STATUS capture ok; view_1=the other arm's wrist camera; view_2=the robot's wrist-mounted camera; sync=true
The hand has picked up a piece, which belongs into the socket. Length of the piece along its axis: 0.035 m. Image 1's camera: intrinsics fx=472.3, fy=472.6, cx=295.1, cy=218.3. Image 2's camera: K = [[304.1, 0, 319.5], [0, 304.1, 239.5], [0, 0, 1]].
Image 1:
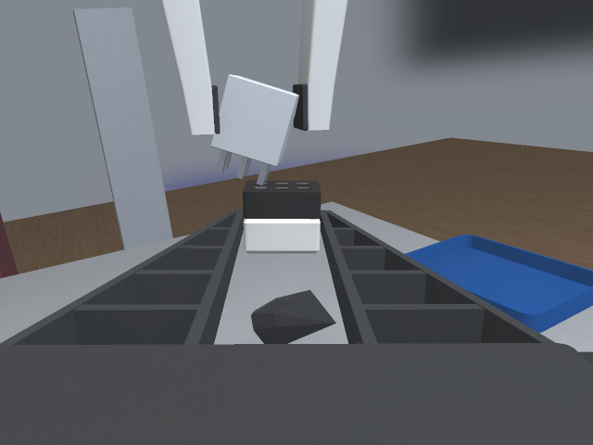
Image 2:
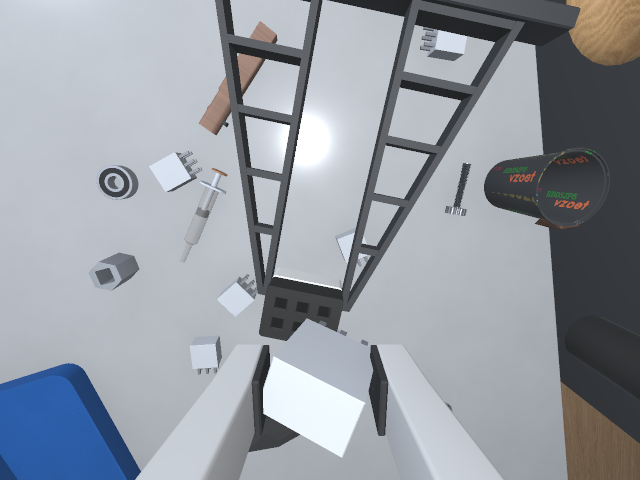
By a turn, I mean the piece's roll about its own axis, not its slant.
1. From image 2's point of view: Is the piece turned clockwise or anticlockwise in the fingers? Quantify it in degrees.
18.6° clockwise
